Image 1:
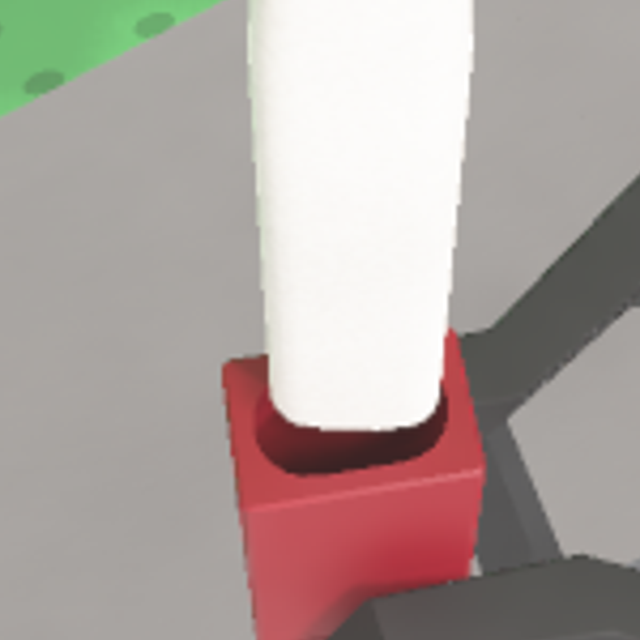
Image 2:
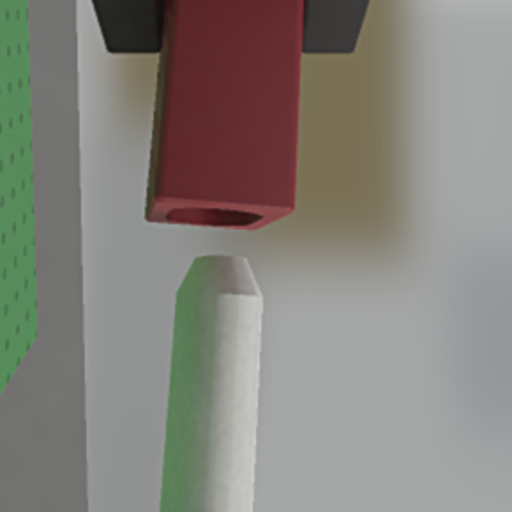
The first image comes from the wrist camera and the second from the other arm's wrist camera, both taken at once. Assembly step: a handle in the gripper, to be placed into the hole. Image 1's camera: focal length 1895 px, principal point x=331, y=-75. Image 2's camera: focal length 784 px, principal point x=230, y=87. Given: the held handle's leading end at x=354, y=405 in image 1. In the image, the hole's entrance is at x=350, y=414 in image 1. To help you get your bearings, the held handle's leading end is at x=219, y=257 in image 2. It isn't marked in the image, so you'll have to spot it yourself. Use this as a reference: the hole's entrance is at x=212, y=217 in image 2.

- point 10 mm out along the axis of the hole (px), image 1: x=350, y=365
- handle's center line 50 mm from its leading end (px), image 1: x=359, y=87
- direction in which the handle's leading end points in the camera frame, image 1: [0.00, 0.62, 0.78]
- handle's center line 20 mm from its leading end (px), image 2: x=207, y=453
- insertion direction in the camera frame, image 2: [0.06, -0.96, 0.27]
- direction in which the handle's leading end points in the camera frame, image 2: [0.06, -0.96, 0.28]
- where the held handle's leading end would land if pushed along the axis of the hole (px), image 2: x=222, y=218
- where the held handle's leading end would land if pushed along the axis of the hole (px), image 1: x=354, y=426
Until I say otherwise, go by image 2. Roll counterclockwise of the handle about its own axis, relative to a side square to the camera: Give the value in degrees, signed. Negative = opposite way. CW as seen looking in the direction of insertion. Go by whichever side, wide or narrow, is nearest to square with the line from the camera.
-18
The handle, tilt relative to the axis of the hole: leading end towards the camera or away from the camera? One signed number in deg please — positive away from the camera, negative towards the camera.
0
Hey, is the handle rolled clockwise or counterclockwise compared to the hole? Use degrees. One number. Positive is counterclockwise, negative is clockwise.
-10
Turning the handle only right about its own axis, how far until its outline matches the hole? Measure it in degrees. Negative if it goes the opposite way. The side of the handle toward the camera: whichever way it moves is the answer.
-10
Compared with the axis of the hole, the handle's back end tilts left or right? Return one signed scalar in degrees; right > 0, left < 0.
0
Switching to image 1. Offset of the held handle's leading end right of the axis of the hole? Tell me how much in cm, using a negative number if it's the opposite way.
0.0
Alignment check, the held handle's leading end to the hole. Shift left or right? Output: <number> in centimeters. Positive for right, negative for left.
0.0
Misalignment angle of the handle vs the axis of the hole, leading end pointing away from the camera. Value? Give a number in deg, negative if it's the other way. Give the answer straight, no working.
0
